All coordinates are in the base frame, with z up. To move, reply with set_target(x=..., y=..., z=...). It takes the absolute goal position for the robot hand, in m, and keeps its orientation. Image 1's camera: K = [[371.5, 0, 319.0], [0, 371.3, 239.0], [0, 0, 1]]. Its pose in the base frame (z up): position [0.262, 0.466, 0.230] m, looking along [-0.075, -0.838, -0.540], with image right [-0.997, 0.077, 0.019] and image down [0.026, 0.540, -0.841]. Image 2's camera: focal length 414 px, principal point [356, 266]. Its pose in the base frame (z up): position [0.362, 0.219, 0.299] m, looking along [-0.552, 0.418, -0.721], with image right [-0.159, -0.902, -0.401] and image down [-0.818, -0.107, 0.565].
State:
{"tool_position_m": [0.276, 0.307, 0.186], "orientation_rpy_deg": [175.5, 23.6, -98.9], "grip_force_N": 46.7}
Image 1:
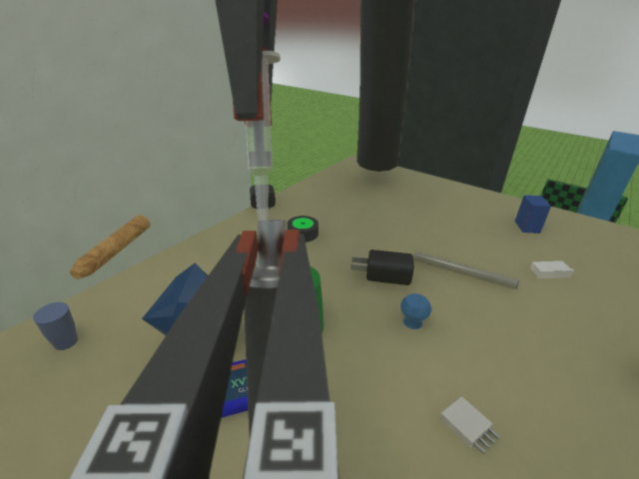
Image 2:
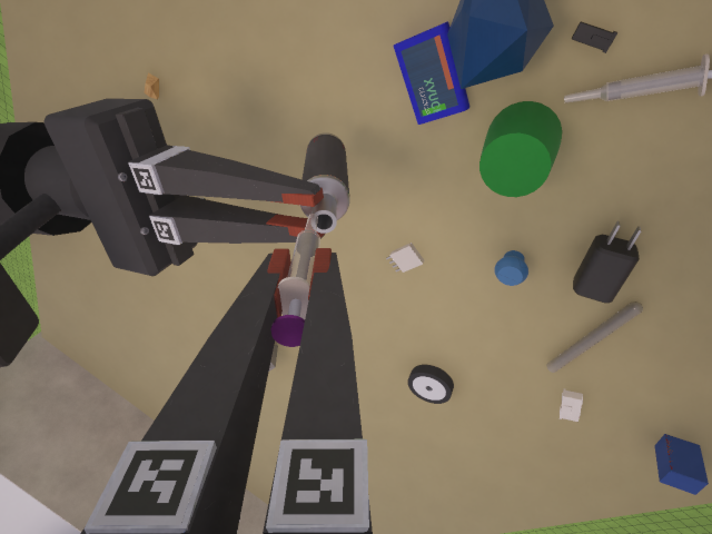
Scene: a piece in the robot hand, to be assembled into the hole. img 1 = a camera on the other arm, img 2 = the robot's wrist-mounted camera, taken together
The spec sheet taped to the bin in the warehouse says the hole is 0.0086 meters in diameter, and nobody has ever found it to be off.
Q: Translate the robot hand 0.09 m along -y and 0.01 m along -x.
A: set_target(x=0.266, y=0.217, z=0.186)

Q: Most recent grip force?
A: 46.7 N
